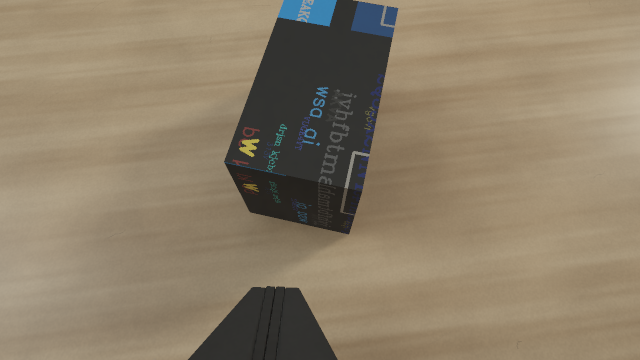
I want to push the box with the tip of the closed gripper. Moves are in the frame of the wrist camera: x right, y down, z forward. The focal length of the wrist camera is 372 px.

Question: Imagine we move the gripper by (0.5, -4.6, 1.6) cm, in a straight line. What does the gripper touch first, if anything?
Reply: The box

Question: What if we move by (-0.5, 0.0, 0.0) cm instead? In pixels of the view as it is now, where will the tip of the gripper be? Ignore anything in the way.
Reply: (255, 306)

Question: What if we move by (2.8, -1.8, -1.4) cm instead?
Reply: (399, 245)

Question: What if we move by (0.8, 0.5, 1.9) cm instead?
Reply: (309, 299)
